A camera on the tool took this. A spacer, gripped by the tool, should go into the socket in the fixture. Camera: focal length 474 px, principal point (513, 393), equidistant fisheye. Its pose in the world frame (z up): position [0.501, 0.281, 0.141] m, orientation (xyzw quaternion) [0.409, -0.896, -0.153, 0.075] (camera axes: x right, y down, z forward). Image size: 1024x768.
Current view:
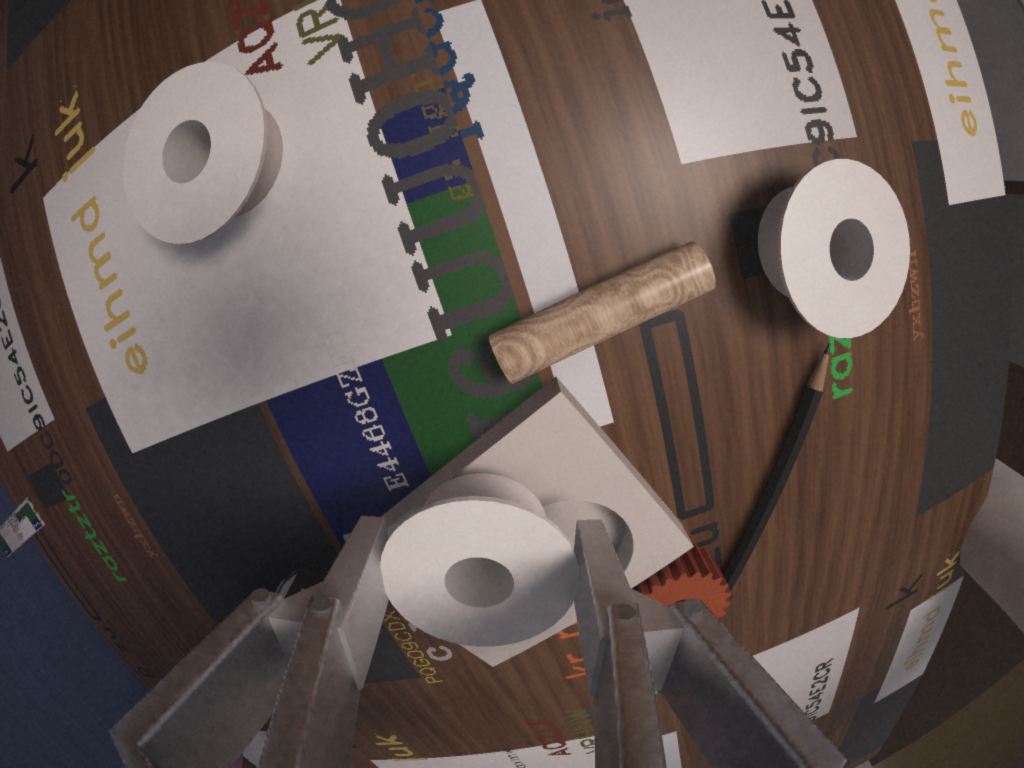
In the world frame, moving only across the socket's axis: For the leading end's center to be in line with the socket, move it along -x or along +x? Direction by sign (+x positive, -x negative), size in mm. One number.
-30.7

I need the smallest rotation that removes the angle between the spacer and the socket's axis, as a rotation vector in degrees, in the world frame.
[0, 0, 0]

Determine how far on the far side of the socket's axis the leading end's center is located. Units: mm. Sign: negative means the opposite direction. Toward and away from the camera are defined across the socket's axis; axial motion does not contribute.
-17.9

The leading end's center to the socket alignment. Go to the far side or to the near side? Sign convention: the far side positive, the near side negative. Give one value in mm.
17.9

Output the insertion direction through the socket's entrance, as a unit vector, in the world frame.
[0.00, 0.00, -1.00]

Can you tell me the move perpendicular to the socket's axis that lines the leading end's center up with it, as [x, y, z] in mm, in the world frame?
[-30.7, -10.8, 0.0]

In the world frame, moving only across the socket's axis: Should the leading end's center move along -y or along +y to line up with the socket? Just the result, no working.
-y
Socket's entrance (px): (569, 555)
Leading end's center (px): (483, 528)
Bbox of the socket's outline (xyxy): [503, 500, 633, 600]
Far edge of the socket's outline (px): (568, 600)
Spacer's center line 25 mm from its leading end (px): (479, 582)
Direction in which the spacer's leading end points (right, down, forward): [-0.01, -0.34, 0.94]

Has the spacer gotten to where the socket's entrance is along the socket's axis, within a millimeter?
No
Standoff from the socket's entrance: 6.1 mm
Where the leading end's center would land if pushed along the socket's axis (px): (484, 517)
